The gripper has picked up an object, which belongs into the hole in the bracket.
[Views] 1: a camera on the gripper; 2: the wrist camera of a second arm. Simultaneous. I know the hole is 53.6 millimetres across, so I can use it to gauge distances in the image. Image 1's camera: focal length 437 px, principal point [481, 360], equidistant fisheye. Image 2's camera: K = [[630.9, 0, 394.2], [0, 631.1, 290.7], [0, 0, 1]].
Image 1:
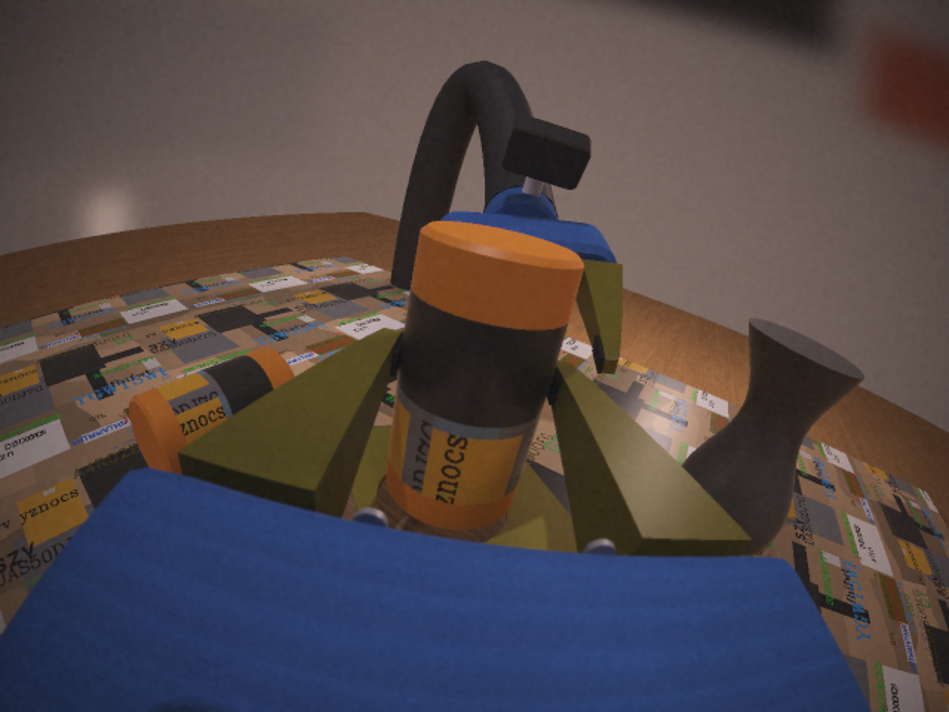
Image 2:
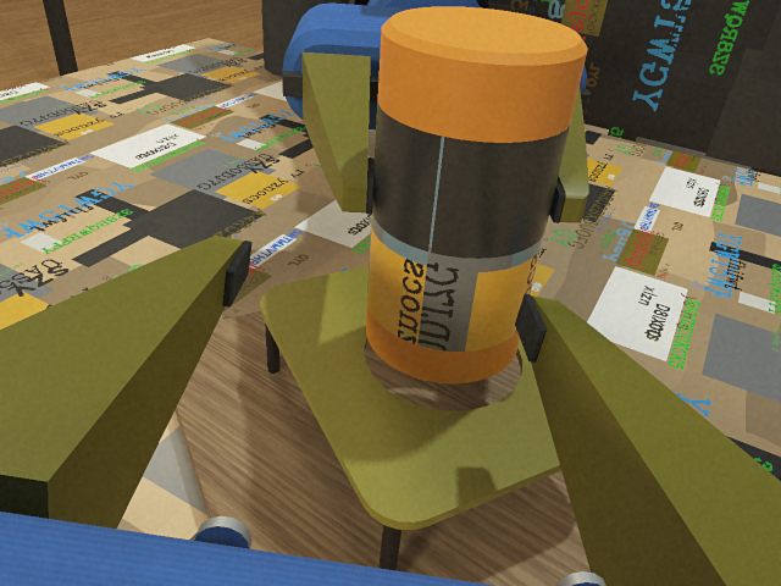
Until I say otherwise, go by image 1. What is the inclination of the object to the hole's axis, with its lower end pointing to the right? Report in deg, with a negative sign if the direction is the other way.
-0.3
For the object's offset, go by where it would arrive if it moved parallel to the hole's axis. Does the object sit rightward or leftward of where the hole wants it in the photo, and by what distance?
Rightward, 2 mm
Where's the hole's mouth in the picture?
[443, 498]
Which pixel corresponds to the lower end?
[449, 486]
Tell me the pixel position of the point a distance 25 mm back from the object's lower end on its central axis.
[460, 435]
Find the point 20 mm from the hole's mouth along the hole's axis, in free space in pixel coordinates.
[450, 461]
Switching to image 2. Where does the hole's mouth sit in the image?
[443, 352]
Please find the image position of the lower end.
[441, 335]
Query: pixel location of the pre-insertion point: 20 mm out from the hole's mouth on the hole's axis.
[450, 305]
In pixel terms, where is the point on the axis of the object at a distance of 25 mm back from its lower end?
[450, 272]
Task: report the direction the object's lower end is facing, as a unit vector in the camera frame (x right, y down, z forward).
[-0.07, 0.82, 0.57]
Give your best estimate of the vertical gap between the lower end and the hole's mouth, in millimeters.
7
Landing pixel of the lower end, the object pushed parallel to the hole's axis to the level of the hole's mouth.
[438, 352]
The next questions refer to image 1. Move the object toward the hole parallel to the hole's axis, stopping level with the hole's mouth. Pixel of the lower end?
[446, 499]
